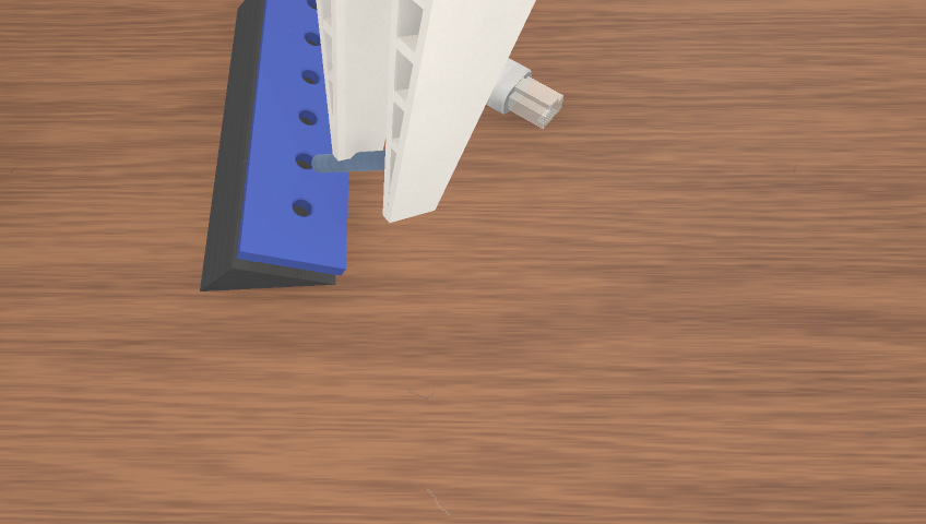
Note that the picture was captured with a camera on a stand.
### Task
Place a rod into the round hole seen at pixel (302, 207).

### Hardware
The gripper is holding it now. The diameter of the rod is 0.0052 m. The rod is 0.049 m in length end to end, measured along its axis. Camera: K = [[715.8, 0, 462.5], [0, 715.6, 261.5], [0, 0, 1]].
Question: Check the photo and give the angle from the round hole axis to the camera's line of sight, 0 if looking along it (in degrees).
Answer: 34.5°
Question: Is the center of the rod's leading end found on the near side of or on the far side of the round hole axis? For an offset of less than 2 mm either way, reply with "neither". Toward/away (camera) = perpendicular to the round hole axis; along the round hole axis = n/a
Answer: far side
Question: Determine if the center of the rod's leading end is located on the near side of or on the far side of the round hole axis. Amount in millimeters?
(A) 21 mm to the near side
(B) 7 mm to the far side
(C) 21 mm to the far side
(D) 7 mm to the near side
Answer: B
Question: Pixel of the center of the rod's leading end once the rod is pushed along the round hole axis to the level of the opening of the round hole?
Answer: (307, 187)
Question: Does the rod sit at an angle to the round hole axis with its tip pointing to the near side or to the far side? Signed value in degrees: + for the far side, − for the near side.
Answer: 20.0
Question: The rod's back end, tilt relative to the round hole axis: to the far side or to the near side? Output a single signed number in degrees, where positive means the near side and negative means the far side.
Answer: 20.0
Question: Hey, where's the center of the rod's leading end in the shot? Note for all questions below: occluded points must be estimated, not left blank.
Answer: (319, 163)
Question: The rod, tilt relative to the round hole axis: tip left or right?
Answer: left
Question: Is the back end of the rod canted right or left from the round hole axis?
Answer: right
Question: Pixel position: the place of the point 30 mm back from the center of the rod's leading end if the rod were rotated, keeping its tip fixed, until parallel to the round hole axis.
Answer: (352, 101)
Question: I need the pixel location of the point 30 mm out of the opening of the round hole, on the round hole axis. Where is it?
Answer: (332, 151)
